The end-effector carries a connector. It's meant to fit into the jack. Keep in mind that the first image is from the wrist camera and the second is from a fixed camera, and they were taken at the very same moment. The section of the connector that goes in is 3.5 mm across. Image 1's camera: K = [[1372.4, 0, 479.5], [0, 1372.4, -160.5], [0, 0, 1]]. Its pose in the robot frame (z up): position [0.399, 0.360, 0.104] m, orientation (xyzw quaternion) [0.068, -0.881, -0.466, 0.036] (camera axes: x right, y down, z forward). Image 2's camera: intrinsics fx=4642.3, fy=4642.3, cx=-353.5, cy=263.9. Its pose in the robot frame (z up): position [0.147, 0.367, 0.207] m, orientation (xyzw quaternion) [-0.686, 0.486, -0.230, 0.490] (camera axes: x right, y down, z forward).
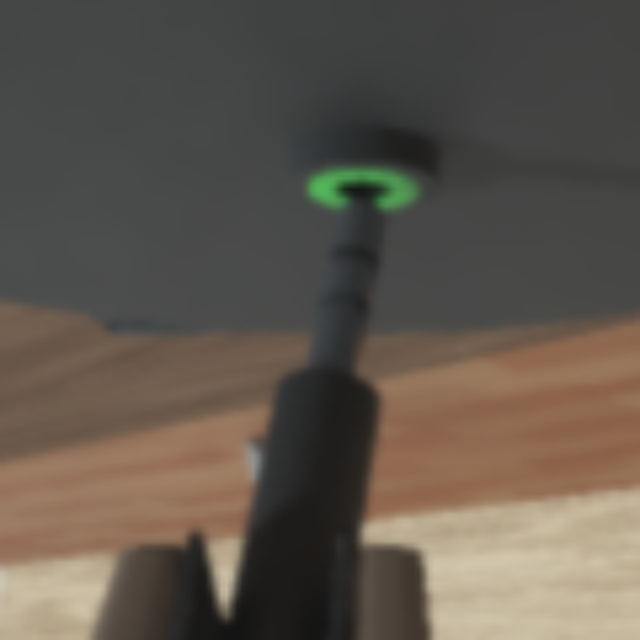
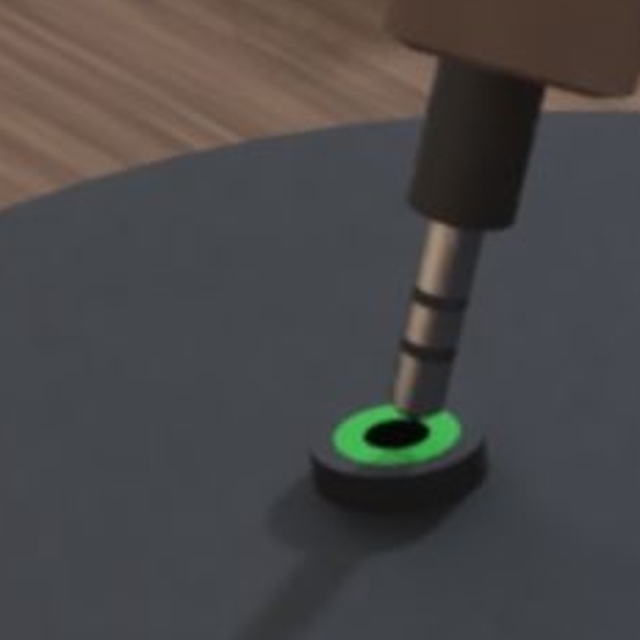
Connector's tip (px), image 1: [363, 207]
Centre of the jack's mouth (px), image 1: [363, 189]
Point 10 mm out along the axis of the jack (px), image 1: [356, 333]
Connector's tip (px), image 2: [413, 411]
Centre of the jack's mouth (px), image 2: [396, 434]
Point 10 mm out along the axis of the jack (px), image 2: [381, 292]
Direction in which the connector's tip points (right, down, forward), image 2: [-0.14, 0.90, 0.41]
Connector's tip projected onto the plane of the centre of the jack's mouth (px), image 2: [416, 436]
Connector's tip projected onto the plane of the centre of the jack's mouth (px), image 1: [364, 183]
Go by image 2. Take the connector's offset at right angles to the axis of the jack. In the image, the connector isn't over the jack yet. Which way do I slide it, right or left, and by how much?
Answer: Left, 1 mm
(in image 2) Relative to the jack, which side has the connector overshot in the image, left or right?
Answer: Right
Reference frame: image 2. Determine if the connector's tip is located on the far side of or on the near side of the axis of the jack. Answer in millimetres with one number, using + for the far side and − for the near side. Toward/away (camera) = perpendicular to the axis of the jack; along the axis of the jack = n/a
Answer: 0
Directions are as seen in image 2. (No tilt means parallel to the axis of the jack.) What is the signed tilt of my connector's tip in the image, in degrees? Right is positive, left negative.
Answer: -17°
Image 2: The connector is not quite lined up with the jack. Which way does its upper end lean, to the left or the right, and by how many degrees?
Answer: To the right, 17°
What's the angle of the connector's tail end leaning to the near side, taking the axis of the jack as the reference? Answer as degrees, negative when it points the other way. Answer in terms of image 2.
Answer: -2
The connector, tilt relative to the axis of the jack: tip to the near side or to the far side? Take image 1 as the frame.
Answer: Far side
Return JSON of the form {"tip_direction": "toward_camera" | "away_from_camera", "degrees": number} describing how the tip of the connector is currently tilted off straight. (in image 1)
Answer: {"tip_direction": "away_from_camera", "degrees": 16}
